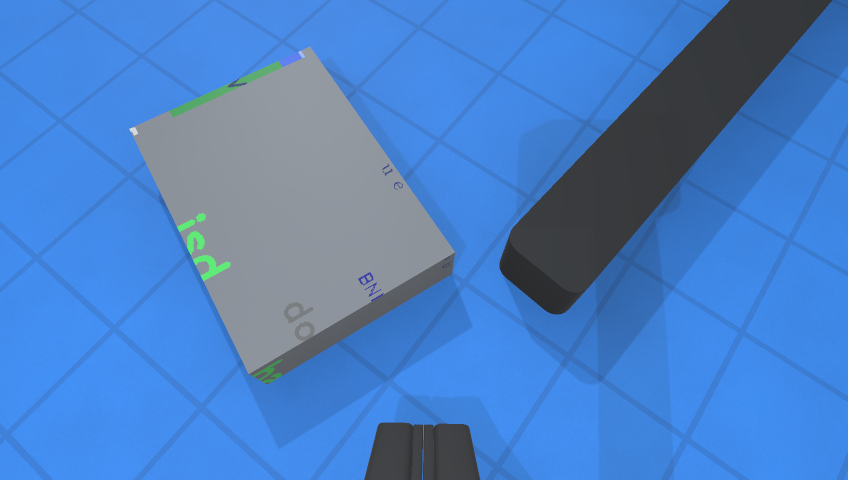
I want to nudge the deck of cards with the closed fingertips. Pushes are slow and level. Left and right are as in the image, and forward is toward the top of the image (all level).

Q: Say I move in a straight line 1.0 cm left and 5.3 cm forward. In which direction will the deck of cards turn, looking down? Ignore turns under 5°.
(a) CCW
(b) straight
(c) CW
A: a

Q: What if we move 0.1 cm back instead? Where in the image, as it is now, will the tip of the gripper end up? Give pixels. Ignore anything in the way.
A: [423, 453]

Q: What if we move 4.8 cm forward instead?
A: [423, 275]
